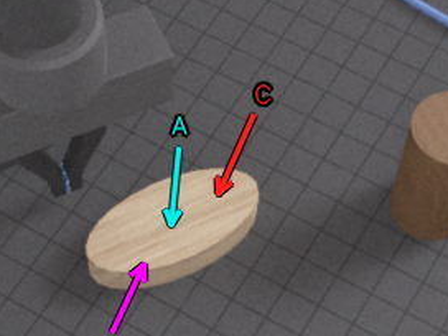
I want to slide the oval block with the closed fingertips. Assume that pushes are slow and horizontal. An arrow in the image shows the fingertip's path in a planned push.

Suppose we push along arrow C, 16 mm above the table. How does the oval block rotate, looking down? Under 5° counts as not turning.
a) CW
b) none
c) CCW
a
